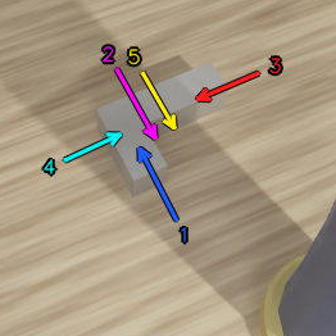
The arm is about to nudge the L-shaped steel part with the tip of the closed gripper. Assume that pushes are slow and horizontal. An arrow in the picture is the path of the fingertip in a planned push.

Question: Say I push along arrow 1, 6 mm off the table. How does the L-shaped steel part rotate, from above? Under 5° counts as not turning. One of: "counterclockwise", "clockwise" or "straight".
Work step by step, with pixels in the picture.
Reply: The push goes from (176, 219) to (140, 149).
In the picture, it goes mostly up.
The center of mass is at (155, 122). Projected to the push's height, it's at (154, 129).
The push's line passes left of the center of mass.
Pushing up, left of the center of mass, turns it clockwise.
Answer: clockwise
